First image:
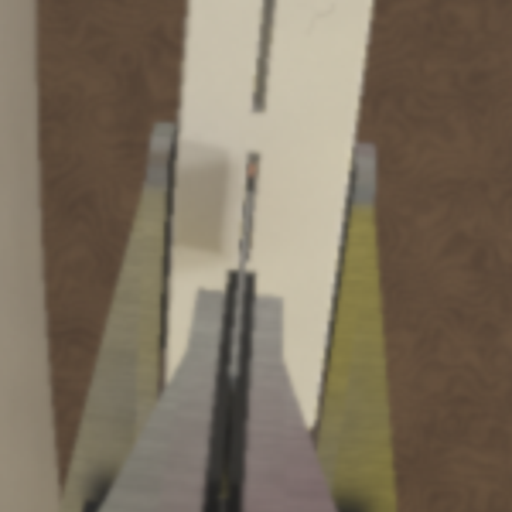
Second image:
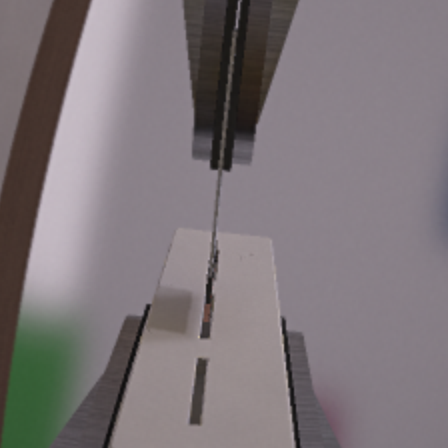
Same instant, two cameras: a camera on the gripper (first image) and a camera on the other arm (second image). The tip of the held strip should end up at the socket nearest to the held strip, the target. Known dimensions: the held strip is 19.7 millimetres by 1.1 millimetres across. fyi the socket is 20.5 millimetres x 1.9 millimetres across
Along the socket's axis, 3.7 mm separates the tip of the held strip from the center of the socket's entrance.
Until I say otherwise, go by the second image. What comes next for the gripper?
It's lined up and straight, so slide it straight in.
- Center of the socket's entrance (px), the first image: (248, 208)
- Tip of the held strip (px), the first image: (247, 218)
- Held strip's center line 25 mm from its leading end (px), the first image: (239, 298)
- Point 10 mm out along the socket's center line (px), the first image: (245, 236)
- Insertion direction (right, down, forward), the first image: [-0.05, -0.30, 0.95]
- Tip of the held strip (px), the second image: (208, 299)
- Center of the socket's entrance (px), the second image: (207, 314)
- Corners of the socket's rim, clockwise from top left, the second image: (205, 292), (214, 293), (209, 338), (199, 337)
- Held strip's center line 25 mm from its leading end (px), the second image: (219, 188)
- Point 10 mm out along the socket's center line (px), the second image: (211, 272)
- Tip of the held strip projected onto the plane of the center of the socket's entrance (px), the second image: (207, 314)
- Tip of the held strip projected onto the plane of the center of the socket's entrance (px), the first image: (248, 208)
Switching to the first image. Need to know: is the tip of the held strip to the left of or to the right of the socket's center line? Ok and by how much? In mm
0.0 mm
